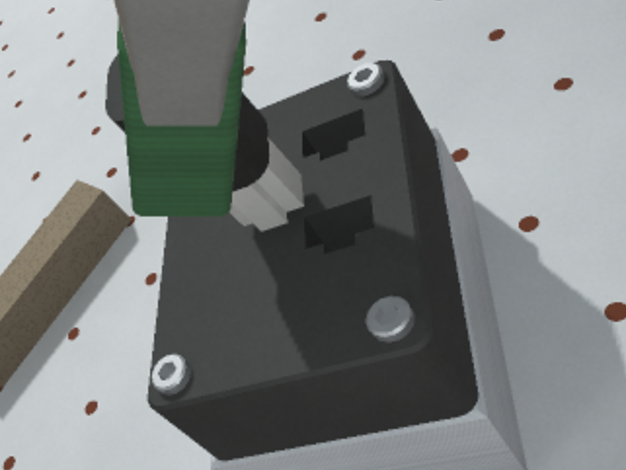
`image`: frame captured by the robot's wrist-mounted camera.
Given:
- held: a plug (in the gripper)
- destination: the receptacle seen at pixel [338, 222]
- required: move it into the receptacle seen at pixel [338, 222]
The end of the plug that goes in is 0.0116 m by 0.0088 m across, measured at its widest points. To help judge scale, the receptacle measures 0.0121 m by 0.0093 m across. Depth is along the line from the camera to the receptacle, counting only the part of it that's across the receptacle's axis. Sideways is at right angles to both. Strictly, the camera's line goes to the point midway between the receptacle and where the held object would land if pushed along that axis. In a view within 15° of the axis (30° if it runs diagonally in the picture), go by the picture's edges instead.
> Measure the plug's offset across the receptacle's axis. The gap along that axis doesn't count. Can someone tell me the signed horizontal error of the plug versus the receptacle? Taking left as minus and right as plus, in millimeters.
-6.6 mm

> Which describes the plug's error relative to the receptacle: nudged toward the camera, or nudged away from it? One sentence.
It's nudged away from the camera.

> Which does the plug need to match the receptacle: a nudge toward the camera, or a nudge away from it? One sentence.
It needs a nudge toward the camera.

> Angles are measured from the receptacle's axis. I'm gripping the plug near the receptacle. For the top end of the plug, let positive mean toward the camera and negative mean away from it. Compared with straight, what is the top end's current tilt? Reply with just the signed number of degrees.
8
